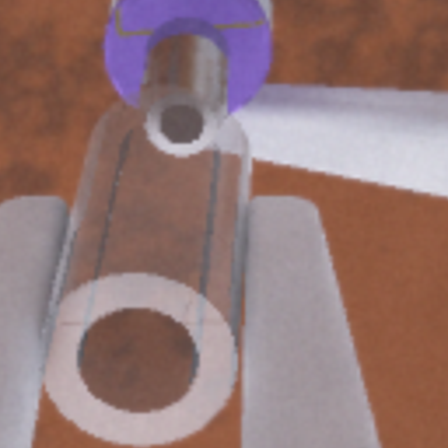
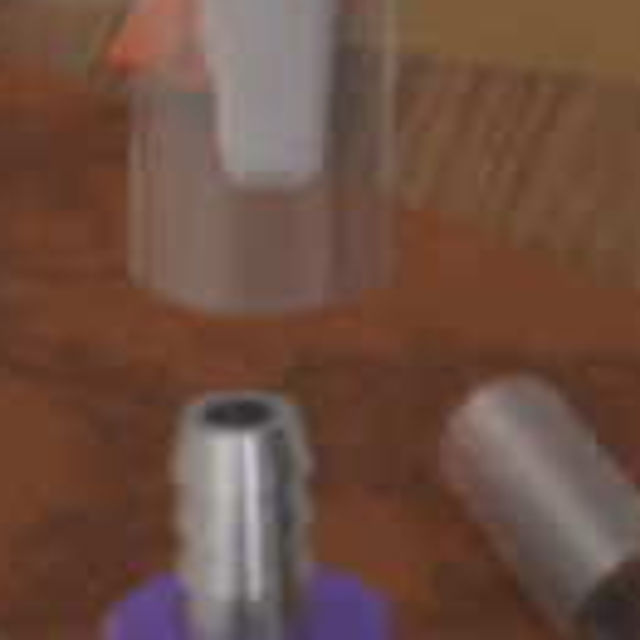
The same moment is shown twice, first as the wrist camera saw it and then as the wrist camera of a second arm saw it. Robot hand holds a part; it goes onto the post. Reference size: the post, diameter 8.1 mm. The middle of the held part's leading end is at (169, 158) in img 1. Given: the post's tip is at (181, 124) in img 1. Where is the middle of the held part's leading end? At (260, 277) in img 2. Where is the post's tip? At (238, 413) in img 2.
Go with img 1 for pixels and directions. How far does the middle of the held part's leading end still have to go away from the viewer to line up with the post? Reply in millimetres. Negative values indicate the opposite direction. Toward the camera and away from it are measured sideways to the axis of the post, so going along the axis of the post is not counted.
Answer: +1.4
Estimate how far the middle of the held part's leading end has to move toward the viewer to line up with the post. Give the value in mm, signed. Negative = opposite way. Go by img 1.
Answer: -1.4
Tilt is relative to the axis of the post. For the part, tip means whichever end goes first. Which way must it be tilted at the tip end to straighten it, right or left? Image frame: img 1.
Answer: left
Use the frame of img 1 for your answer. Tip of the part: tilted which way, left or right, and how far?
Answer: 2° to the right
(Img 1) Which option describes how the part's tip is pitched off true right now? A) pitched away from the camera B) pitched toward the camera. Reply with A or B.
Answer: A
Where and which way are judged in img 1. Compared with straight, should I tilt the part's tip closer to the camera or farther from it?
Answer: Closer to the camera.
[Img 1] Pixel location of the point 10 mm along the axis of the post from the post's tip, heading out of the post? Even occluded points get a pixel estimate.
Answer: (175, 190)
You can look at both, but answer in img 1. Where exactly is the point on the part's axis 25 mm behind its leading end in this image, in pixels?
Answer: (140, 345)
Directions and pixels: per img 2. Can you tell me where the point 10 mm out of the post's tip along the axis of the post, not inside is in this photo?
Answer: (233, 239)
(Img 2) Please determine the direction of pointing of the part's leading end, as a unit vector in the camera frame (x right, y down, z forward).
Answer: [-0.02, 0.98, 0.19]
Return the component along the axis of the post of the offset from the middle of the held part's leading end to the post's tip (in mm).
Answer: 7.5 mm
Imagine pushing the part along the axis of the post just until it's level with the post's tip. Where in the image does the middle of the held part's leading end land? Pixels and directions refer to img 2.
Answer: (263, 407)
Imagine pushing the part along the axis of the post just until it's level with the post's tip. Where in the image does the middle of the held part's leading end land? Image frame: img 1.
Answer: (174, 110)
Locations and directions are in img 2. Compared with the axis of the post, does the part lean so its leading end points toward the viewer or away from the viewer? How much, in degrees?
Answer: toward, 2°
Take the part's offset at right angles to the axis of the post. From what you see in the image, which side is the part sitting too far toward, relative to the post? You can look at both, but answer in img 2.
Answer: The right
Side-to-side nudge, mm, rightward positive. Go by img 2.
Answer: -1.4 mm
